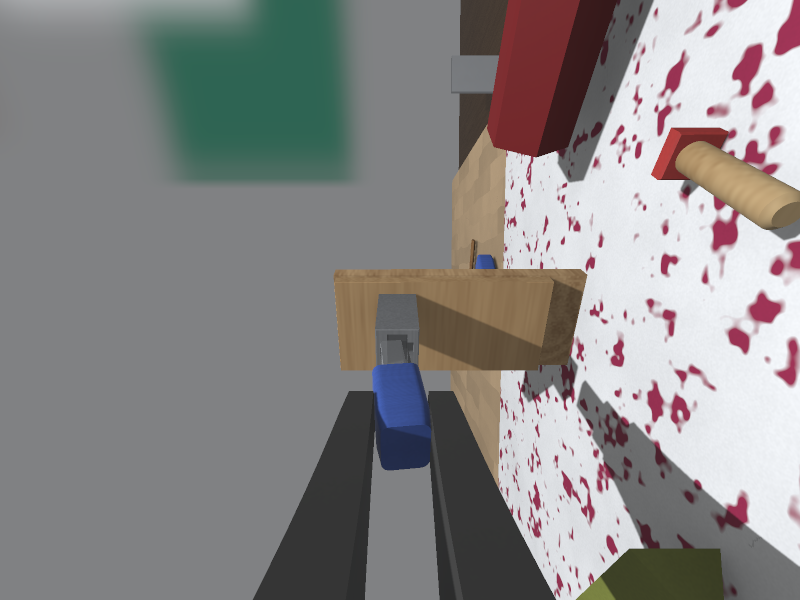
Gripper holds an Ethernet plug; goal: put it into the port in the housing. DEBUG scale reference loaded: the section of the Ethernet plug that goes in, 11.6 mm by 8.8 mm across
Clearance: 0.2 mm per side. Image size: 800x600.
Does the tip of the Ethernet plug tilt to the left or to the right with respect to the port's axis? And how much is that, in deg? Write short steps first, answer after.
Tip at (390, 355)
30 mm back along its center line: (401, 422)
If it were straight, that would be at (388, 422)
The difference has a component of 12.8 px to the right
At about 3.94 px/mm, that's 12.8 / 3.94 = 3.2 mm
Its rear end leans asin(3.2 / 30) = 6° that way, so its tip points to the left
Final answer: Left, 6 degrees

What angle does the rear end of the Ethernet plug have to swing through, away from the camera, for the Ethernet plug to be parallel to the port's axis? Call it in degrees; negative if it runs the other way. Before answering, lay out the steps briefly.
Tip at (390, 355)
30 mm back along its center line: (401, 422)
If it were straight, that would be at (388, 422)
The difference has a component of 0.4 px further from the camera
At about 3.01 px/mm, that's 0.4 / 3.01 = 0.1 mm
Its rear end leans asin(0.1 / 30) = 0° that way
Final answer: 0

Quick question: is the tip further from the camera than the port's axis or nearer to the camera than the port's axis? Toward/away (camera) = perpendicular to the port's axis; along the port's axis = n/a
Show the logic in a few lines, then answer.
Tip at (390, 355), port at (397, 349)
Gap along the axis ≈ 9.3 mm
Pushed straight in, it lands at (391, 340)
Its miss has a component of 9.0 px nearer to the camera
Scale that way ≈ 2.44 px/mm
Offset = 9.0 / 2.44 = 3.7 mm
Final answer: Nearer
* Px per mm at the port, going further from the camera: 2.4
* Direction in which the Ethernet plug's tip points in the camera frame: [-0.11, -0.43, 0.90]
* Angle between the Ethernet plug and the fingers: 6 degrees
